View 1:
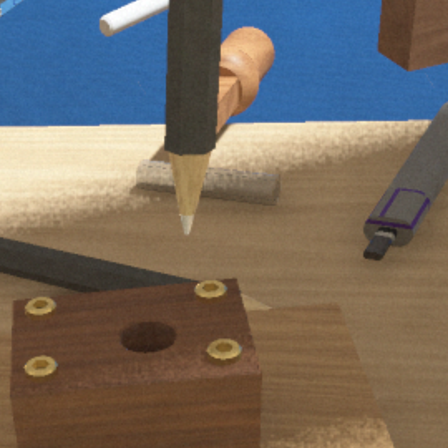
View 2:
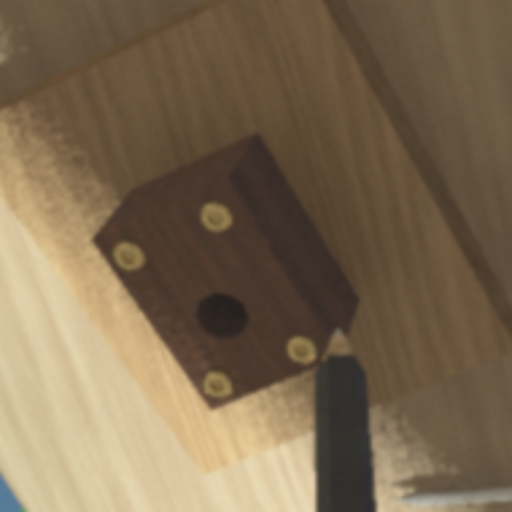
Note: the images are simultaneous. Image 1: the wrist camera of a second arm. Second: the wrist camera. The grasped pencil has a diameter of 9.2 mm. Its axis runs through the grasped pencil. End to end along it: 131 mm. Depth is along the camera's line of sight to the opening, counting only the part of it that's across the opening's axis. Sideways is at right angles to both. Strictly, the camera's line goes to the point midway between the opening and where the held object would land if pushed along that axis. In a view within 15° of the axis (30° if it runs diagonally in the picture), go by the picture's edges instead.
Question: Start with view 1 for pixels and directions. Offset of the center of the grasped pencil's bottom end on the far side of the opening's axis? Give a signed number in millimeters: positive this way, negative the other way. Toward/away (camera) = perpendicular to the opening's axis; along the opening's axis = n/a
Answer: 23
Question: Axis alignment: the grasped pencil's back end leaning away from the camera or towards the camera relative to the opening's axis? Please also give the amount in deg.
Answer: 10° away
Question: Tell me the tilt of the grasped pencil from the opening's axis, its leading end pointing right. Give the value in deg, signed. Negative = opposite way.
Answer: -4
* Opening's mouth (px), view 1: (148, 335)
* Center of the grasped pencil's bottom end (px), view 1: (186, 233)
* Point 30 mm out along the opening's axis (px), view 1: (139, 178)
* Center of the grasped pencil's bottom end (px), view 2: (338, 331)
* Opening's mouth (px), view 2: (222, 317)
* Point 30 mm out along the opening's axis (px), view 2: (178, 400)
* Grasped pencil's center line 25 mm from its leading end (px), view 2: (341, 401)
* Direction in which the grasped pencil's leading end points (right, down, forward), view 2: [-0.19, -0.44, 0.88]
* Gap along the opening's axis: 7 mm
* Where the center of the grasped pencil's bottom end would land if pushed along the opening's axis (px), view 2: (344, 313)
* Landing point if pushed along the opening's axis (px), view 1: (187, 266)
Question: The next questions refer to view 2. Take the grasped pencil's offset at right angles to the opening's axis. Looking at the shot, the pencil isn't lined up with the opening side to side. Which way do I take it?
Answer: Left
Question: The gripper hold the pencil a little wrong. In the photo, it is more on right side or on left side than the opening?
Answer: Right side
